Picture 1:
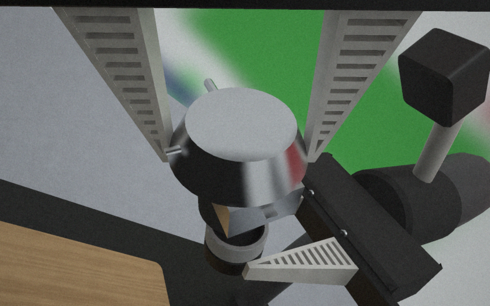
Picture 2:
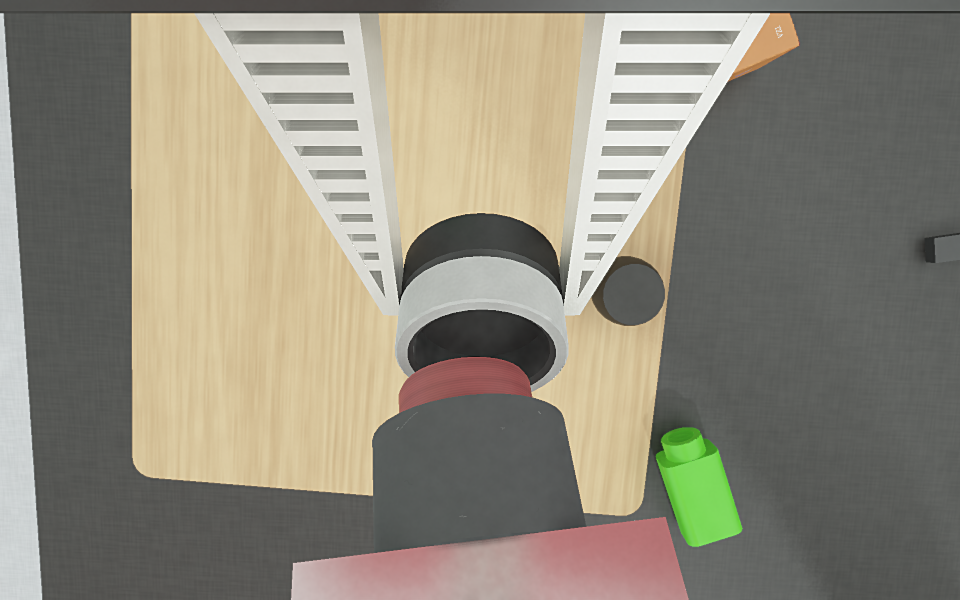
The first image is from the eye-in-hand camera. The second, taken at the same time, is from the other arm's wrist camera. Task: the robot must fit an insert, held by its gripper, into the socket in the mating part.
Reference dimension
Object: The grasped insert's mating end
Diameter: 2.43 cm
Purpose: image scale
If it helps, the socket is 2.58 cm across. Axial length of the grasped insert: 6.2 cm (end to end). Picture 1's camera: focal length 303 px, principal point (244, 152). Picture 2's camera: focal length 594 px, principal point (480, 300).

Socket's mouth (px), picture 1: (238, 223)
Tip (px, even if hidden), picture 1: (232, 213)
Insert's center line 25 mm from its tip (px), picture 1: (235, 183)
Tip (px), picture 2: (464, 387)
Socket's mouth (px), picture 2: (481, 357)
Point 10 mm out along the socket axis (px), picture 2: (481, 403)
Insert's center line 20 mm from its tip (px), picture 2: (476, 495)
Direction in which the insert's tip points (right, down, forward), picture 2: [-0.12, -0.83, 0.55]
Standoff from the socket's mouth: 0.005 m
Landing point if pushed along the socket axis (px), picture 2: (464, 365)
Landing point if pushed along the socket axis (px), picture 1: (231, 219)
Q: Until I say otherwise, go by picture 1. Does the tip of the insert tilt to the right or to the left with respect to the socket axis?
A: Right
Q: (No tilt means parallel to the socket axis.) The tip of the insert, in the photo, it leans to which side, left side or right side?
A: right
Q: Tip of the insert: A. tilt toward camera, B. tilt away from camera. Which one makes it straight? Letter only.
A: A
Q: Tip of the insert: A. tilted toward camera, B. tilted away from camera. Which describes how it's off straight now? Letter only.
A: B
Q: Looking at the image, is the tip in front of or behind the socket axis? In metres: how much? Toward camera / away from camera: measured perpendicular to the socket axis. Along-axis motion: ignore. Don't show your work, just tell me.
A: Behind, 0.001 m
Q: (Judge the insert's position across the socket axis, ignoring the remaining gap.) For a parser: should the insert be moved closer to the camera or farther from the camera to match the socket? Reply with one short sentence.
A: It should be moved closer to the camera.
